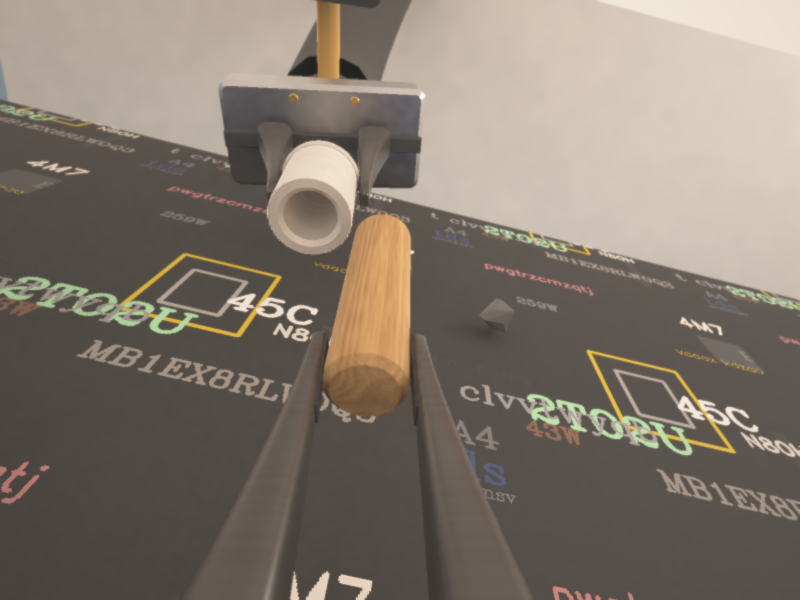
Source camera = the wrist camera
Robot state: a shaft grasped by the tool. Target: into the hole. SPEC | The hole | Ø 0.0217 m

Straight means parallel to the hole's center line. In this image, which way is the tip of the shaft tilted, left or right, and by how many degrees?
Right, 3 degrees
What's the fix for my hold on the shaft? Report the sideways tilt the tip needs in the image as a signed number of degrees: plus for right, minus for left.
-3°
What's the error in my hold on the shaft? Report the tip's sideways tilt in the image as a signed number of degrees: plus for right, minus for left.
3°
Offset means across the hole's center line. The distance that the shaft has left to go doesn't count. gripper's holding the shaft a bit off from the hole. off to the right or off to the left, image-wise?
to the right
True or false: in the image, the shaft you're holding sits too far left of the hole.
False
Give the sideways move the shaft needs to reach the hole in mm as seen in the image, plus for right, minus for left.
-29.2 mm
